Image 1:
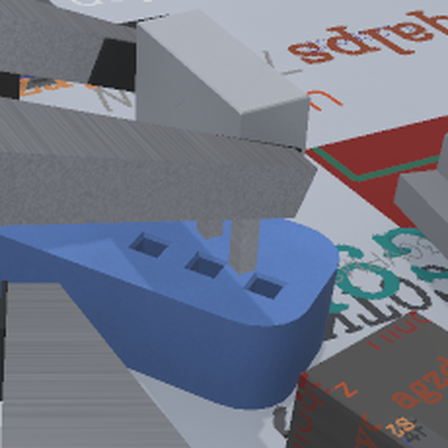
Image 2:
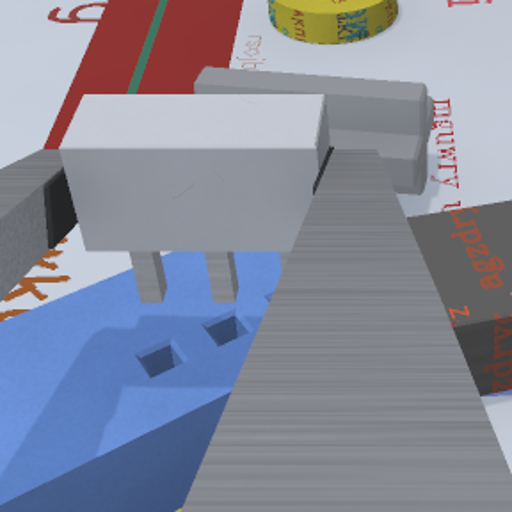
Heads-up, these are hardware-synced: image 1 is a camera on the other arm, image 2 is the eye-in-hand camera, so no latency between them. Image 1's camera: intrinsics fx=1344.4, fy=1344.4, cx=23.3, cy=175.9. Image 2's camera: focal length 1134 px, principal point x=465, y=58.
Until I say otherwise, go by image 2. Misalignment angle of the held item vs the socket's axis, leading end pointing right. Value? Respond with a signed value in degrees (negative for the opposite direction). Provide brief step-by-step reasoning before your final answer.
Leading end at x=226, y=294
30 mm back along its center line: x=202, y=155
If it were straight, that would be at x=207, y=146
The difference has a component of 6.1 px left
At about 6.74 px/mm, that's 6.1 / 6.74 = 0.9 mm
Its tail end leans asin(0.9 / 30) = 2° that way, so its leading end points right
Answer: 2
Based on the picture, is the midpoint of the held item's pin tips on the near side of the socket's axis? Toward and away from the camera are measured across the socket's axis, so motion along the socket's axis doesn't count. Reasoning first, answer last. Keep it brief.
Image 2: leading end at x=226, y=294, socket at x=227, y=327
Image 1: leading end at x=209, y=232, socket at x=207, y=264
Let g be the gap along the axis, d the offset away from image 2's camera, and s the offset to the right in image 2
s ≈ 0.4 mm
In image 2 it looks 5.2 mm out along the axis: 0.73 g + 0.68 d = 5.2
In image 1 it looks -0.4 mm across the axis (right is positive): 0.65 d + 0.76 s = -0.4
Solving: g = 8.1 mm, d = -1.1 mm
Answer: Yes
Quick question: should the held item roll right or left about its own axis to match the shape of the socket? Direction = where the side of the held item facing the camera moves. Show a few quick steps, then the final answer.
Across its leading end, its midline runs from x=143, y=294 to x=309, y=294
Matched to the socket, that would run from x=148, y=332 to x=298, y=259
So it's rolled about 37° left
Answer: Right
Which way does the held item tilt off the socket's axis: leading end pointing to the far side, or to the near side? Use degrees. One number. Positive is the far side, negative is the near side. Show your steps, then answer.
If it were straight, the held item would be seen about 49° from end-on
It's seen about 45° from end-on
Its tail end leans 49 - 45 = 4° to the near side, so its leading end points to the far side
Answer: 4
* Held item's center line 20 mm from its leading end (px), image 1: x=214, y=141
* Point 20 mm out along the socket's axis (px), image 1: x=219, y=176
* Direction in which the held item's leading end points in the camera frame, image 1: [0.03, 0.84, 0.54]
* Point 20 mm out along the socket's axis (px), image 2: x=215, y=235
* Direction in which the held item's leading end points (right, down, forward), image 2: [0.00, 0.82, 0.57]
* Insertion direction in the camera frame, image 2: [-0.01, 0.86, 0.51]
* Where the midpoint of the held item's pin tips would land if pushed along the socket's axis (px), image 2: x=230, y=331
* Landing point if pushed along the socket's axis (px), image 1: x=204, y=268
